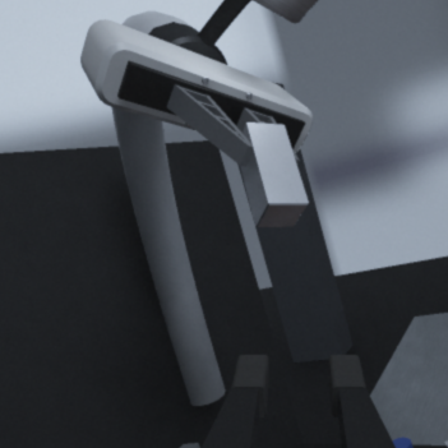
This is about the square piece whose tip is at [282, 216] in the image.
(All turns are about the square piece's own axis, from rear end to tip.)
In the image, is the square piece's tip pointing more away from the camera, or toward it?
Toward

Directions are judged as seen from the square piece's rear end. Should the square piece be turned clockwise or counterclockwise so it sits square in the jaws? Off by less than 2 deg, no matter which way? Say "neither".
Counterclockwise
